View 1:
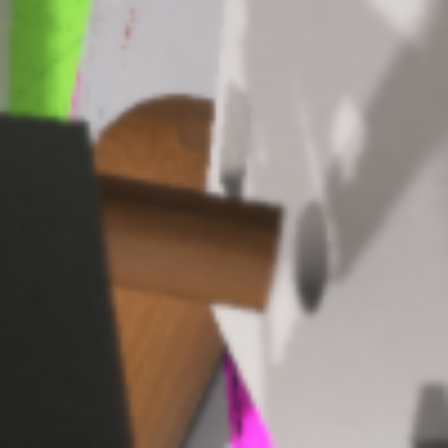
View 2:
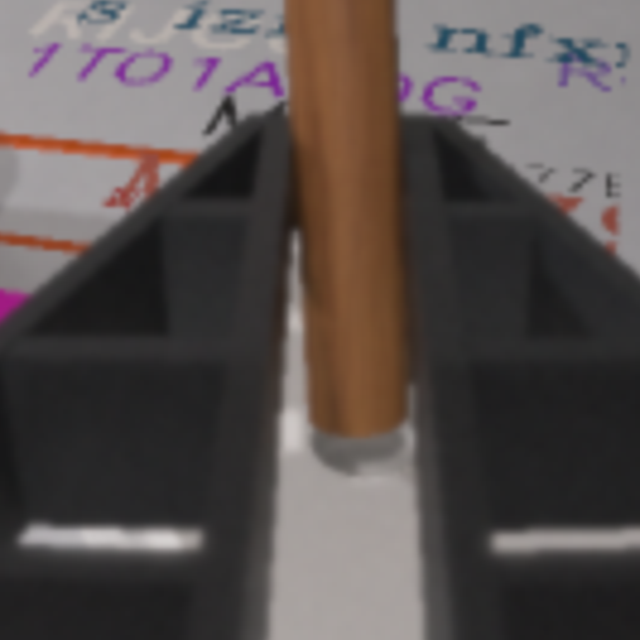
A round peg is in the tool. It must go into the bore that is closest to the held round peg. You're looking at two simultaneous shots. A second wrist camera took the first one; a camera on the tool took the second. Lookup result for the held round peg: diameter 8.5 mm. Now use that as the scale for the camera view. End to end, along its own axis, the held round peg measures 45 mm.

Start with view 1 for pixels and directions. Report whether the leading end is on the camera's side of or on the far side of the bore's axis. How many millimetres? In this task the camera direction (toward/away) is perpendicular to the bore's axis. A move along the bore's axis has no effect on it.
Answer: 1 mm to the far side
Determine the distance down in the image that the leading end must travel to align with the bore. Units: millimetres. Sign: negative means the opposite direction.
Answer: 0
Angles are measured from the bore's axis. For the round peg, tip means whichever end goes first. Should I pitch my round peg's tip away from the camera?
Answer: Yes.
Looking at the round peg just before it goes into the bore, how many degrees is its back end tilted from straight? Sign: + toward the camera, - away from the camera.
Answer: -11°
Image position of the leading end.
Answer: (273, 259)
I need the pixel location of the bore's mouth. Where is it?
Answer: (310, 255)
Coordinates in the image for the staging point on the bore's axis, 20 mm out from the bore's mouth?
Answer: (49, 251)
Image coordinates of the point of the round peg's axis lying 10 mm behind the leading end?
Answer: (145, 236)
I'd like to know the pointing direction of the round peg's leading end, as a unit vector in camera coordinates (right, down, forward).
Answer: [0.98, 0.18, -0.04]
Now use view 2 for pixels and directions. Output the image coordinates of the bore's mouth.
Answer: (366, 439)
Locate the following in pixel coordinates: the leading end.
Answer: (358, 414)
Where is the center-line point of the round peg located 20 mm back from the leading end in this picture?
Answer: (348, 182)
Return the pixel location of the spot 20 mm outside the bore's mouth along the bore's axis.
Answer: (368, 241)
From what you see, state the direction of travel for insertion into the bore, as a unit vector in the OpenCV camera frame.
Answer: [0.01, 0.85, 0.53]
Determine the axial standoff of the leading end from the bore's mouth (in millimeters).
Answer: 3
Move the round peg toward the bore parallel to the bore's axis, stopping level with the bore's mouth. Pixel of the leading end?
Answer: (358, 438)
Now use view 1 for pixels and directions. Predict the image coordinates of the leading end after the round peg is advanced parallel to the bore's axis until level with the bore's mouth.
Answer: (308, 260)
